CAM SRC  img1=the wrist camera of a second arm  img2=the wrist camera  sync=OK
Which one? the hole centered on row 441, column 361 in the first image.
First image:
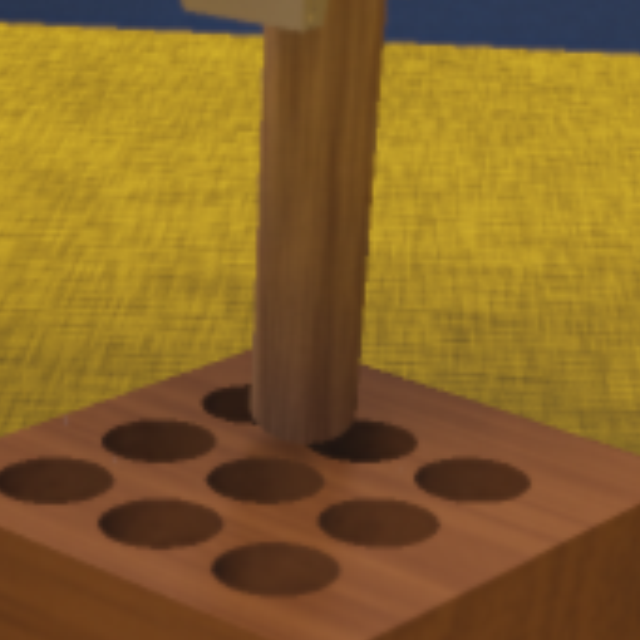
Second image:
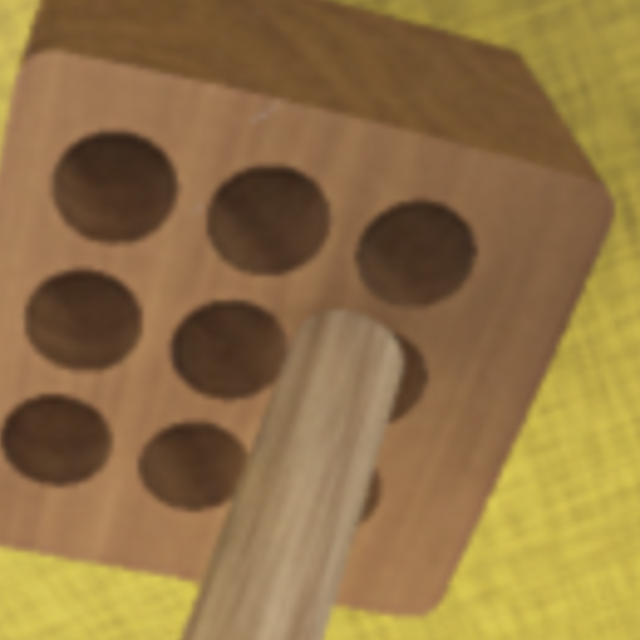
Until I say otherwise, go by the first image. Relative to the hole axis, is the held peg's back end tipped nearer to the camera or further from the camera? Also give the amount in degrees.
20.3 degrees nearer
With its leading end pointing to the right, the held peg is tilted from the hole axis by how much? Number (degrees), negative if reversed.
-1.3
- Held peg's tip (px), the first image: [303, 407]
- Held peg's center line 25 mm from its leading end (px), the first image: [312, 239]
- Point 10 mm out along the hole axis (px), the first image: [364, 361]
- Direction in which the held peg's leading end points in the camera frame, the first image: [-0.09, 0.74, 0.66]
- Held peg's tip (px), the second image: [346, 355]
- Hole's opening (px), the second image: [370, 380]
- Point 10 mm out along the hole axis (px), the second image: [380, 429]
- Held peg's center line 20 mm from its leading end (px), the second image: [304, 484]
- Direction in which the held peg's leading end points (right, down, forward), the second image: [0.29, -0.71, 0.64]
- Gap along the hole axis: 4.2 mm
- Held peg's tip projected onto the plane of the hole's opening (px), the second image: [343, 335]
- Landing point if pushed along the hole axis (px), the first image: [302, 440]
